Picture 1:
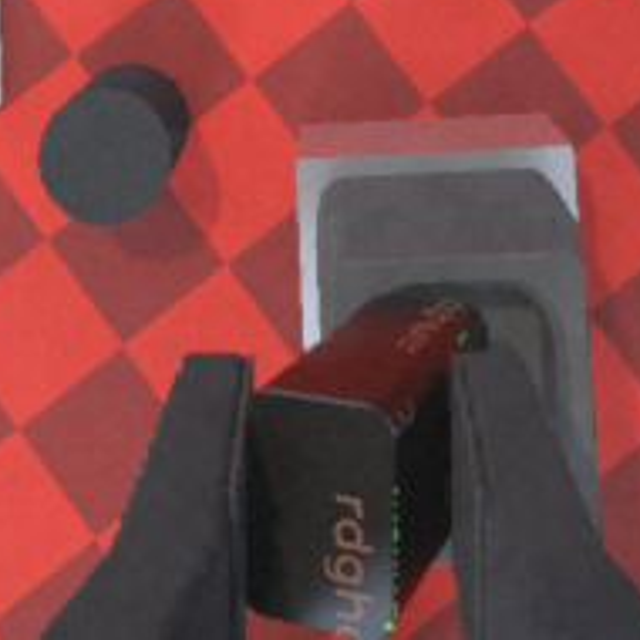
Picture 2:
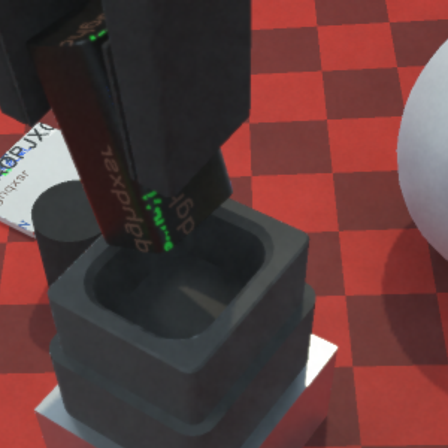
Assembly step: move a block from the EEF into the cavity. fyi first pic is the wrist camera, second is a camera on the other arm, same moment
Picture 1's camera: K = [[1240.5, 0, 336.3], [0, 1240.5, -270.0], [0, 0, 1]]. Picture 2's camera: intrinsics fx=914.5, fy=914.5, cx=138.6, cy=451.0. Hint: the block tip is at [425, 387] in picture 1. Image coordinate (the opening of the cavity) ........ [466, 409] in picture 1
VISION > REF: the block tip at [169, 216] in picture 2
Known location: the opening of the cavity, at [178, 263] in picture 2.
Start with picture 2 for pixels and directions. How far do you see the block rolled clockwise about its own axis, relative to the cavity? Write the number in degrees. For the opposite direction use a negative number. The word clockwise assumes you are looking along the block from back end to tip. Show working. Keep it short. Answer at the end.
Across its tip, its midline runs from [130, 250] to [206, 185]
Matched to the cavity, that would run from [132, 250] to [203, 185]
So it's rolled about 3° clockwise
Answer: 3
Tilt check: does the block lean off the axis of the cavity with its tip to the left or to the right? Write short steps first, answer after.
Tip at [169, 216]
30 mm back along its center line: [100, 21]
If it were straight, that would be at [155, 40]
The difference has a component of 54.8 px to the left
At about 7.72 px/mm, that's 54.8 / 7.72 = 7.1 mm
Its back end leans asin(7.1 / 30) = 14° that way, so its tip points to the right
Answer: Right
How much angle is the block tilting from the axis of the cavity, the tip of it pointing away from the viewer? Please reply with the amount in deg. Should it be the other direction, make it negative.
-17
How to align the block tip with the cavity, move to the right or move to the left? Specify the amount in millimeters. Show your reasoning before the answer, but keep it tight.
Tip at [169, 216], cavity at [178, 263]
Gap along the axis ≈ 4.0 mm
Pushed straight in, it lands at [170, 235]
Its miss has a component of 6.1 px to the left
Scale that way ≈ 6.44 px/mm
Offset = 6.1 / 6.44 = 0.9 mm
Answer: Right, 0.9 mm
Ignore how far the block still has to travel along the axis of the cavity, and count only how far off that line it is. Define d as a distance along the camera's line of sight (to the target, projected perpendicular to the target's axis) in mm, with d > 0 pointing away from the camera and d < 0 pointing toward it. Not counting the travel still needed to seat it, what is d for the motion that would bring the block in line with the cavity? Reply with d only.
-6.1
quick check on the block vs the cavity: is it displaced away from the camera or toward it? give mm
away from the camera, 6.1 mm
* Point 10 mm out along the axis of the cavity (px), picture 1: [476, 452]
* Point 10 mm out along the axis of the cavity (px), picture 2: [175, 215]
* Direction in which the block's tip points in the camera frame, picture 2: [0.32, 0.71, 0.63]
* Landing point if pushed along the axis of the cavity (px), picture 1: [423, 372]
